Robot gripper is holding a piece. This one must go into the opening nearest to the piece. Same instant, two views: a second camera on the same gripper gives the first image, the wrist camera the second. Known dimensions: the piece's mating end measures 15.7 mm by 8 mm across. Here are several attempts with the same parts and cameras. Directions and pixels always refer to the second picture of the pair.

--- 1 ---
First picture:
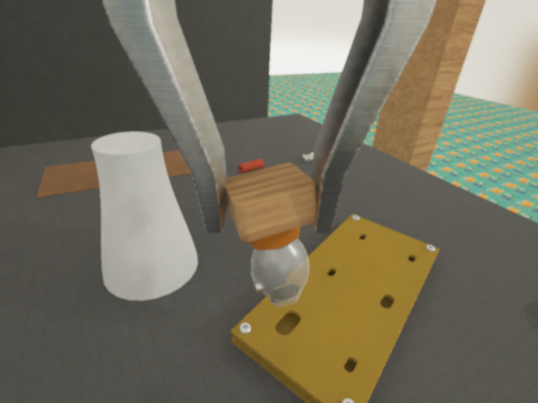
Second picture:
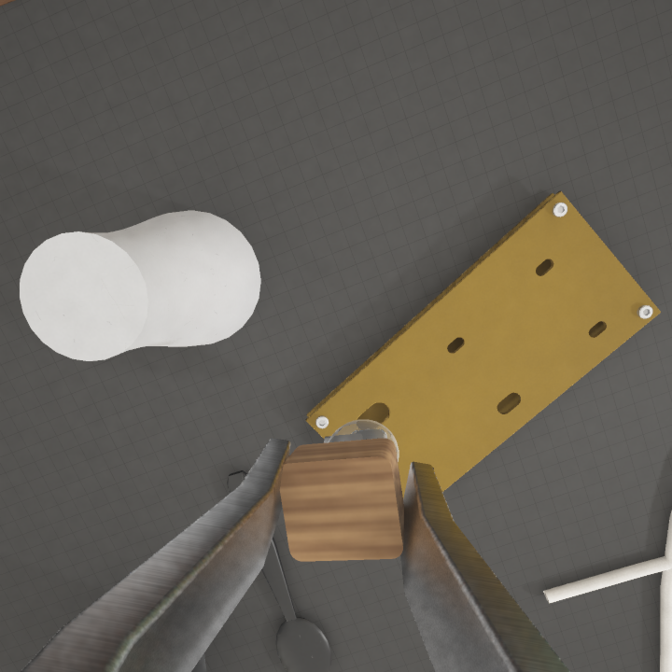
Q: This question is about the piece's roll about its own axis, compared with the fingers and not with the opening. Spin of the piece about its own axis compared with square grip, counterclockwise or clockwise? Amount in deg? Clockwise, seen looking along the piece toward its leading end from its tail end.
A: 18° counterclockwise
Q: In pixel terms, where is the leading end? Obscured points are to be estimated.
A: (369, 436)

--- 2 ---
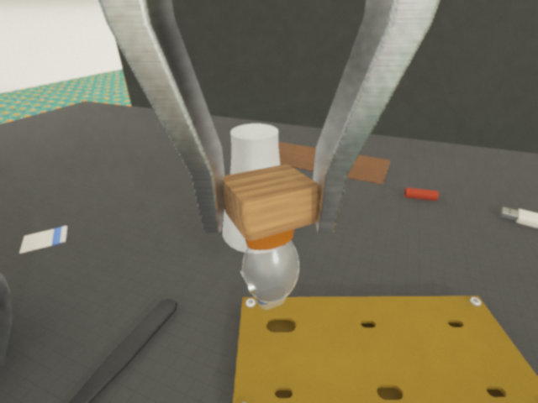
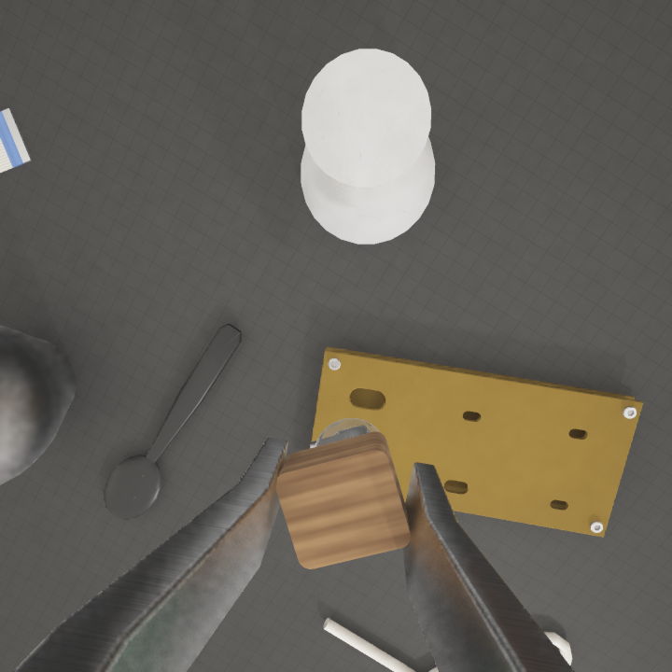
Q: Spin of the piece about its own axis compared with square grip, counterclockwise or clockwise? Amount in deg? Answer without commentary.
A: 25° counterclockwise
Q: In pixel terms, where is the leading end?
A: (352, 434)

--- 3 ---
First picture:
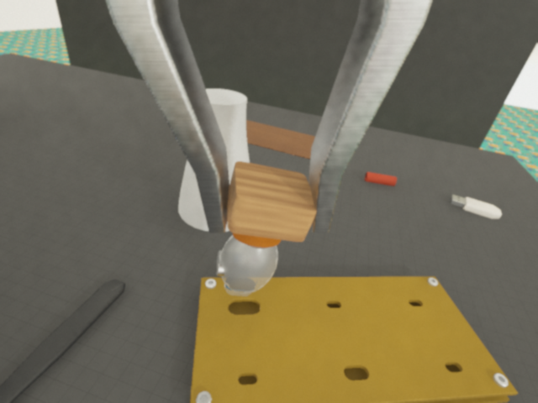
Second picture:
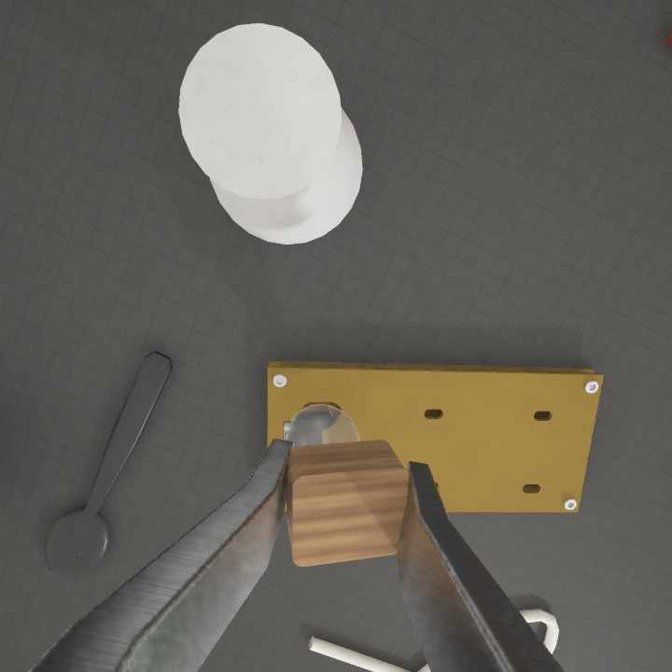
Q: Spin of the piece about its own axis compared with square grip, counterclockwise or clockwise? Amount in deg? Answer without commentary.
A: 7° counterclockwise
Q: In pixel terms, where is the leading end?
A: (312, 415)

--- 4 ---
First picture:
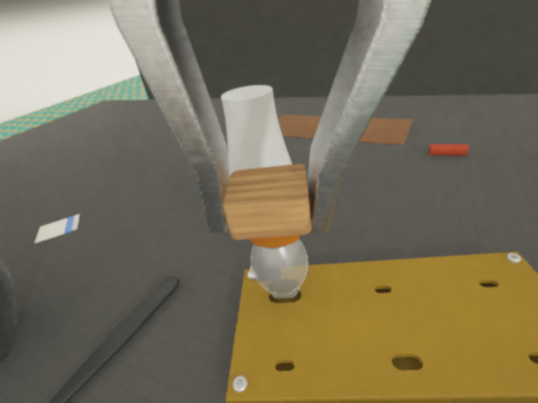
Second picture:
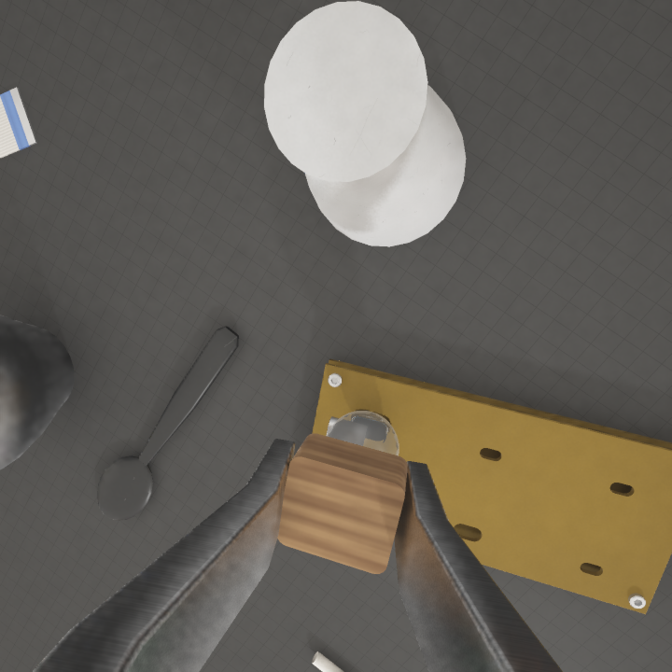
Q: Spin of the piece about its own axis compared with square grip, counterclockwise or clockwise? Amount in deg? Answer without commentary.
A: 3° clockwise
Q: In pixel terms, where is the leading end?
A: (369, 423)

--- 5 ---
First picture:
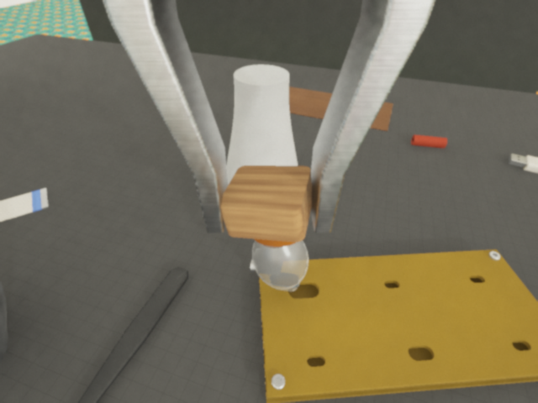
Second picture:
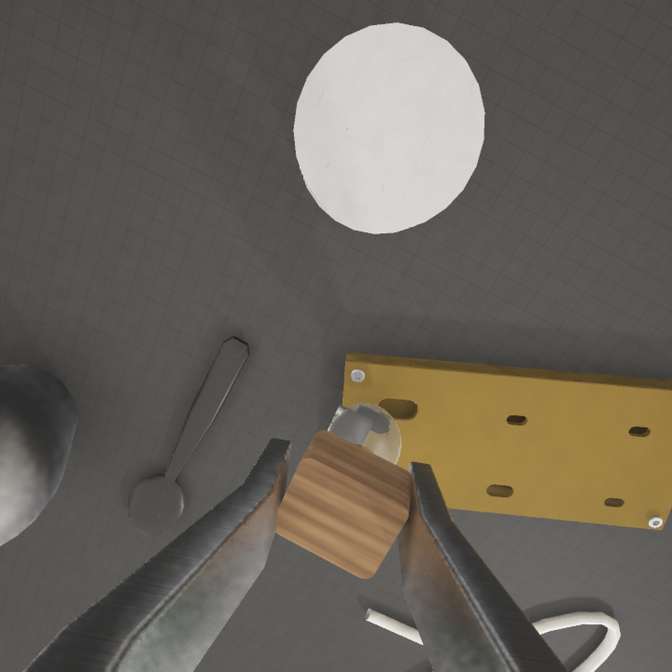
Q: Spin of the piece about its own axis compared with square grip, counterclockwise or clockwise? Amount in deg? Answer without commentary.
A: 15° clockwise
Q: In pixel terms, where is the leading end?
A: (373, 414)

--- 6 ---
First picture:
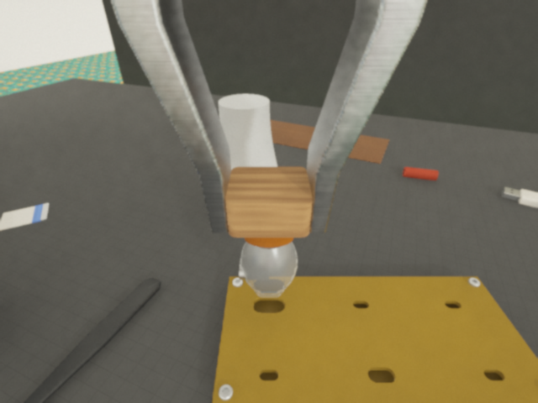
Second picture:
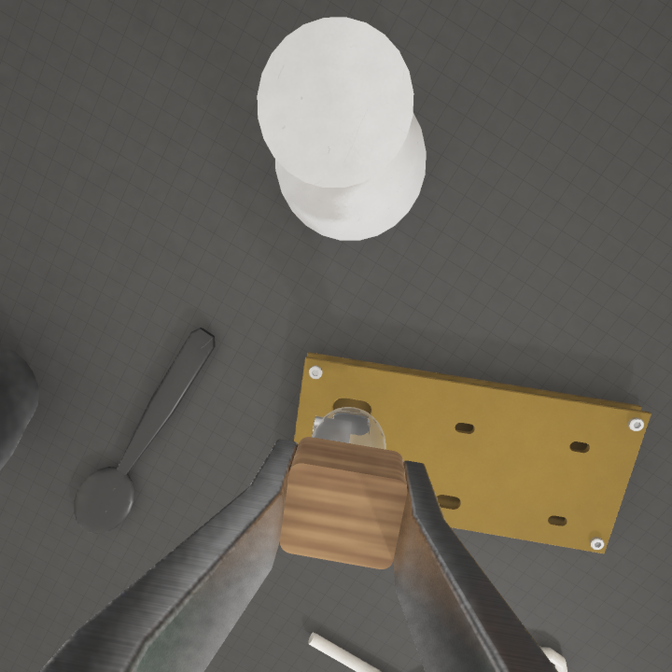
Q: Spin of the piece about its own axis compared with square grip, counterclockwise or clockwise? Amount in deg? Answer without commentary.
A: 0°
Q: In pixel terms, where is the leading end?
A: (351, 418)
